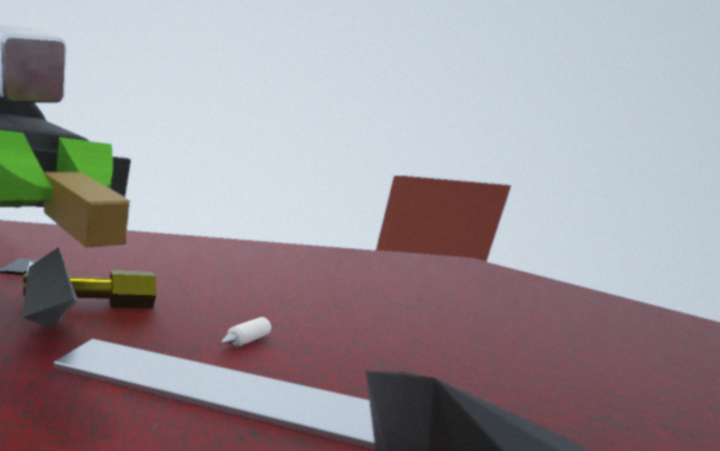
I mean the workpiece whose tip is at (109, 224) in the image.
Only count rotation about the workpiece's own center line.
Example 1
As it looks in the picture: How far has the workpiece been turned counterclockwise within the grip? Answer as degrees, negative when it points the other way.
4
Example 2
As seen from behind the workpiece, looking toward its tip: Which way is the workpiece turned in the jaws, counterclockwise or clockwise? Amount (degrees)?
Clockwise, 4°
